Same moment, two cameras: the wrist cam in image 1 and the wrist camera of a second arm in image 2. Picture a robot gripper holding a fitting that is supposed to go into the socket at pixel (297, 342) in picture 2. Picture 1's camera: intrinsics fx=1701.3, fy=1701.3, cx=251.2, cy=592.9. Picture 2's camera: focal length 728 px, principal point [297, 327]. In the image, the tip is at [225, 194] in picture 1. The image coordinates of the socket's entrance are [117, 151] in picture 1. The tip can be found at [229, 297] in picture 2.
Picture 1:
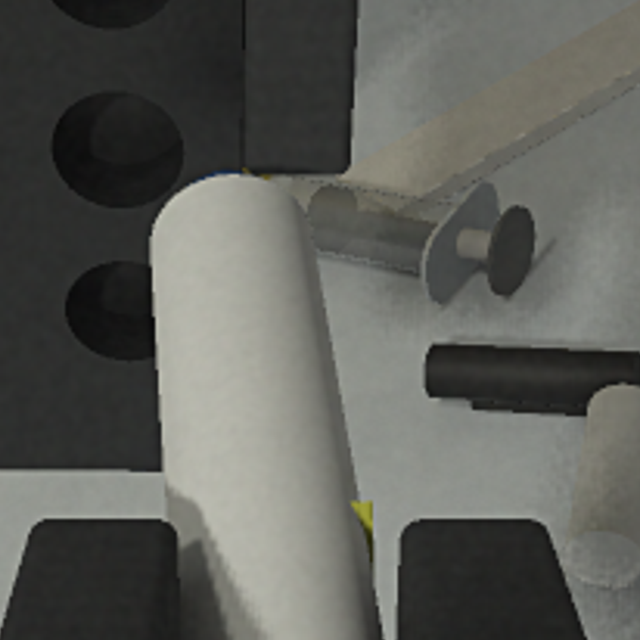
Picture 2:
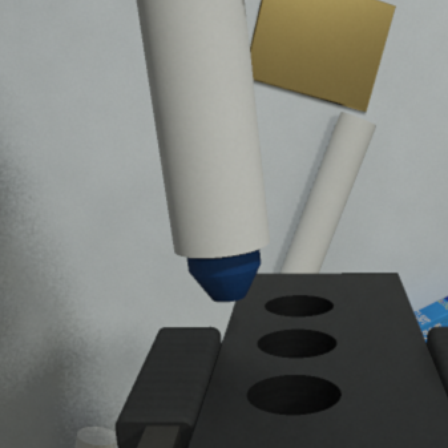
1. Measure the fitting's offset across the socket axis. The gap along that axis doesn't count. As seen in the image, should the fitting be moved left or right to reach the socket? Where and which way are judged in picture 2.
Right

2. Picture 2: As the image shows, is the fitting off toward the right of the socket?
No

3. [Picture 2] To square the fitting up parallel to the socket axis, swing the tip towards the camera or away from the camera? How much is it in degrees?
Away, 1°

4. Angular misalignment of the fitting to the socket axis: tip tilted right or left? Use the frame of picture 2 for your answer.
Right
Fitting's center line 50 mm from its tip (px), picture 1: [267, 546]
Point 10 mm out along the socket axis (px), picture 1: [111, 205]
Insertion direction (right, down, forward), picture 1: [0.01, -0.71, 0.70]
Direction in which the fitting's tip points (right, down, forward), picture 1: [-0.08, -0.72, 0.69]
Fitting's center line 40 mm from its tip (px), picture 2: [195, 38]
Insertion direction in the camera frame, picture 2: [0.01, 0.94, 0.34]
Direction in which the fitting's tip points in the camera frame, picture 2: [0.09, 0.94, 0.33]
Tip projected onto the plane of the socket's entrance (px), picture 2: [231, 343]
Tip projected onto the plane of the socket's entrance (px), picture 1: [227, 150]

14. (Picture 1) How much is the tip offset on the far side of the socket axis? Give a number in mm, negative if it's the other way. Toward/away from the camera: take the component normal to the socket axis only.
-1
